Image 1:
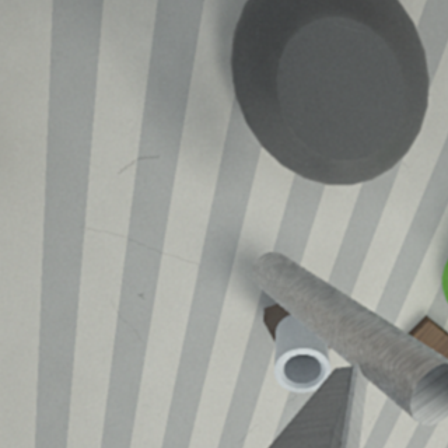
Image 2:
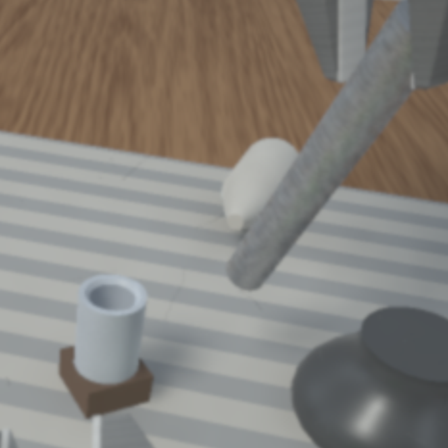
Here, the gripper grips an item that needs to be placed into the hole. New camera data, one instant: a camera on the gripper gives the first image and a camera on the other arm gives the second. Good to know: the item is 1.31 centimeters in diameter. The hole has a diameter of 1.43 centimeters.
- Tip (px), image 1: (273, 271)
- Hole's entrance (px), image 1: (302, 371)
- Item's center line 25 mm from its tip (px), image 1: (304, 294)
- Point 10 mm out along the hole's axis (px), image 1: (303, 387)
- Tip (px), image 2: (245, 273)
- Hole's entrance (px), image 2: (112, 294)
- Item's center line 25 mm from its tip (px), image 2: (282, 222)
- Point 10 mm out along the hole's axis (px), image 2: (115, 265)
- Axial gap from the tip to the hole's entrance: 0.0027 m
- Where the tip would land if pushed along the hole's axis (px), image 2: (243, 280)
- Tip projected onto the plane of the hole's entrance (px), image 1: (273, 268)
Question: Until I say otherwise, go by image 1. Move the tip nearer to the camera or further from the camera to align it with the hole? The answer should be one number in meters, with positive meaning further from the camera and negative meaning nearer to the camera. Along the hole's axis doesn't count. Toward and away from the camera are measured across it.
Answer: 0.0419
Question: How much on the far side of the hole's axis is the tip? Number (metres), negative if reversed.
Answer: -0.0419
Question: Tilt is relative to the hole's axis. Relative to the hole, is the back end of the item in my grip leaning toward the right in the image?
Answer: Yes
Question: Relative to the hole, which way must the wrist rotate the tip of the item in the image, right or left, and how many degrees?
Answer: Right, 21.3 degrees
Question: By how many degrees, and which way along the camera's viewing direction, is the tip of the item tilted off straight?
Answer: 9.1° away from the camera
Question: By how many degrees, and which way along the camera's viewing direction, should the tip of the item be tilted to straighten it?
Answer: 9.1° toward the camera
